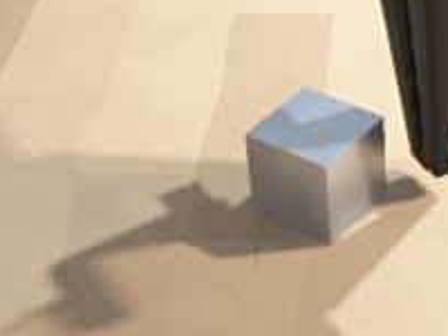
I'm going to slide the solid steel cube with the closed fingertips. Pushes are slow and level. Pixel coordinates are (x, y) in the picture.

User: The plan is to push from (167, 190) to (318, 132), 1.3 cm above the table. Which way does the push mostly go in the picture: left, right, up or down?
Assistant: right

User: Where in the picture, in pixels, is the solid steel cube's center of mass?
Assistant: (317, 165)

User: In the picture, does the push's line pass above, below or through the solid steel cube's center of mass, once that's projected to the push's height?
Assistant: Above it

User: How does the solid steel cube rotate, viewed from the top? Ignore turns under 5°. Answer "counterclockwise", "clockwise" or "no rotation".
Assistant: clockwise
